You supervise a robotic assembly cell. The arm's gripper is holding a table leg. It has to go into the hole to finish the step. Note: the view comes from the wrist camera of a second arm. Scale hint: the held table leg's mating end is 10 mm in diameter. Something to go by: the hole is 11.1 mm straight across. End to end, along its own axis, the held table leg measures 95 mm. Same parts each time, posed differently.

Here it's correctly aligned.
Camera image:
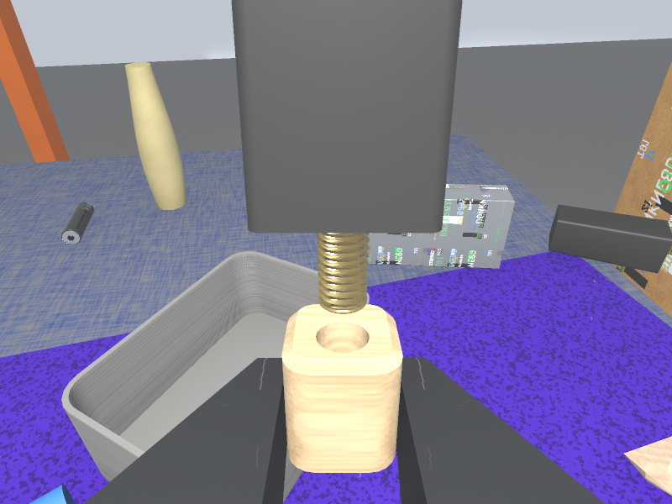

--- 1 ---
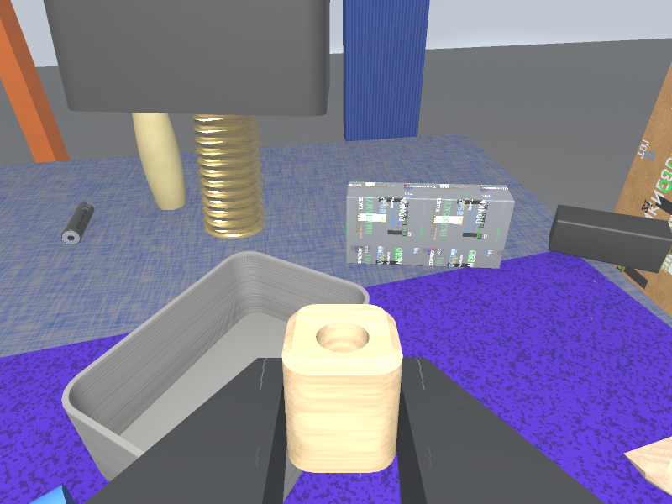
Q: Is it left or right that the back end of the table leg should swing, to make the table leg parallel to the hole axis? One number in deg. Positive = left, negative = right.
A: +0.9
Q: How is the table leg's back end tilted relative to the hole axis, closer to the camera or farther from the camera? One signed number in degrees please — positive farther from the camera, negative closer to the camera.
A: -3.4
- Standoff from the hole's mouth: 28 mm
